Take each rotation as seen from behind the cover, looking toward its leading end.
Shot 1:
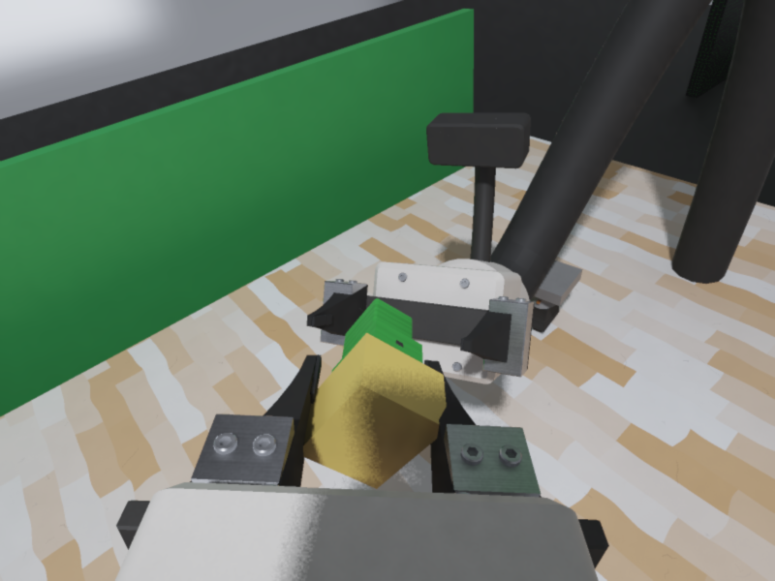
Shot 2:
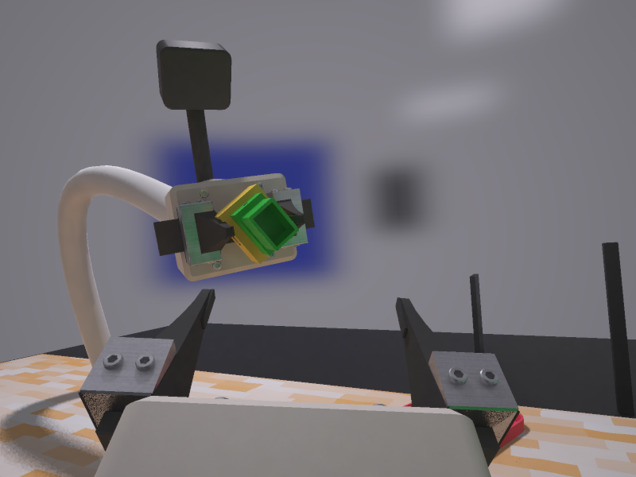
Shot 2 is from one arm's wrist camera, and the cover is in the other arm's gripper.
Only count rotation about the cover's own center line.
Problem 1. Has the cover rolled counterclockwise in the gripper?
No
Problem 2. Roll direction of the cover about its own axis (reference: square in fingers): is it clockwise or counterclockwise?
Clockwise
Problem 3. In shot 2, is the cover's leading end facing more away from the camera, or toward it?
Toward
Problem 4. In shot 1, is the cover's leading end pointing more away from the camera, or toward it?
Away
